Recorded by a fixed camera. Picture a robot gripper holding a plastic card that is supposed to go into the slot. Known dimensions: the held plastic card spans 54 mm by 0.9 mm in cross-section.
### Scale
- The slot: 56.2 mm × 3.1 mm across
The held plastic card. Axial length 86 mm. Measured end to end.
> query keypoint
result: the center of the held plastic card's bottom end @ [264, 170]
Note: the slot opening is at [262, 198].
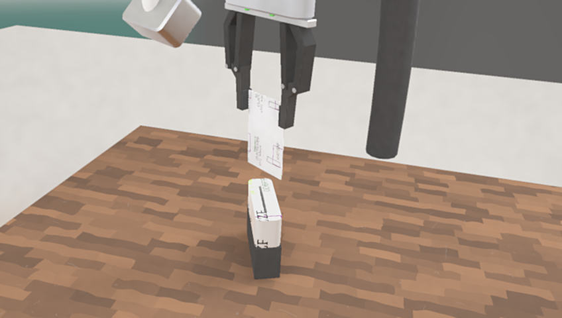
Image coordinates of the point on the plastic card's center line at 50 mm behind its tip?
[265, 129]
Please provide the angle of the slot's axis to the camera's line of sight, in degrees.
58 degrees
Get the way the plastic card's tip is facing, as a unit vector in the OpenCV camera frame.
[-0.05, 0.89, 0.46]
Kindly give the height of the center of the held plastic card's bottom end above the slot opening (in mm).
36.1 mm
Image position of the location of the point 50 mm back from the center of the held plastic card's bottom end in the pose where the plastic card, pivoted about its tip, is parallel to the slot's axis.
[265, 129]
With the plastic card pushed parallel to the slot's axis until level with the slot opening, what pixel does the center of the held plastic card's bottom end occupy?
[263, 198]
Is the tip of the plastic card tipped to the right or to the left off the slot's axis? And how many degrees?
0 degrees
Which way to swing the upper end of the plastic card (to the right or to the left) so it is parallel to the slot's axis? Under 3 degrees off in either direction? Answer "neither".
neither
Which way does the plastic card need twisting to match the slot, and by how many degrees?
Clockwise, 36°
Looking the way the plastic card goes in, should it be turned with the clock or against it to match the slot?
With it
